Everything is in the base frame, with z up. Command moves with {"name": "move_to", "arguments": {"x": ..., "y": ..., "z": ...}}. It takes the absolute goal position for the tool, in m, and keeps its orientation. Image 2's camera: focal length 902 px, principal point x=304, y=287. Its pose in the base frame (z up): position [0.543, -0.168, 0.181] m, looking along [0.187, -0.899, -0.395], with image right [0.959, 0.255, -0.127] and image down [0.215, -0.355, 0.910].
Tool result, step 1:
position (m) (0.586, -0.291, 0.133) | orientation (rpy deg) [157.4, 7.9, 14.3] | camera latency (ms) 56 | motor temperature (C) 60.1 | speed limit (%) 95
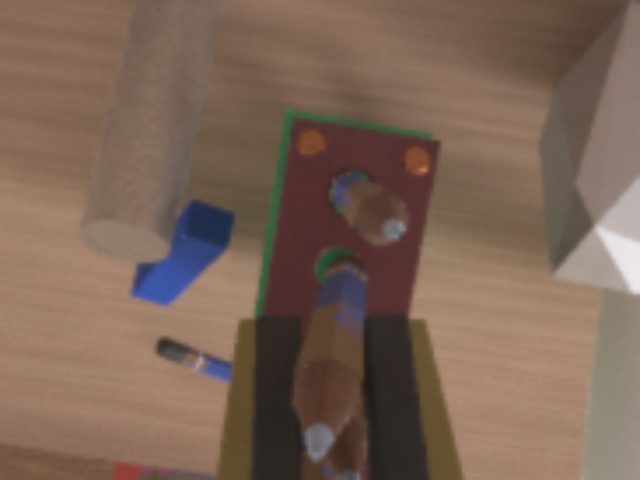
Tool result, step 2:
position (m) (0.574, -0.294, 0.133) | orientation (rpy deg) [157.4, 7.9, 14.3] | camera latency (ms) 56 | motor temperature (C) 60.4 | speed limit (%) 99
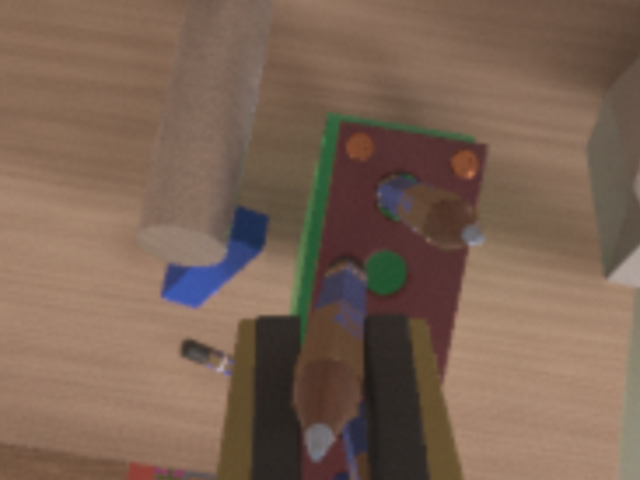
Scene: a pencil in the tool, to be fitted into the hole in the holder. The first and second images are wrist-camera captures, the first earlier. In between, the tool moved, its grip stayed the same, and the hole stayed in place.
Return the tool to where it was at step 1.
{"name": "move_to", "arguments": {"x": 0.586, "y": -0.291, "z": 0.133}}
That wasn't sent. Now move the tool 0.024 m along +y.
{"name": "move_to", "arguments": {"x": 0.574, "y": -0.270, "z": 0.133}}
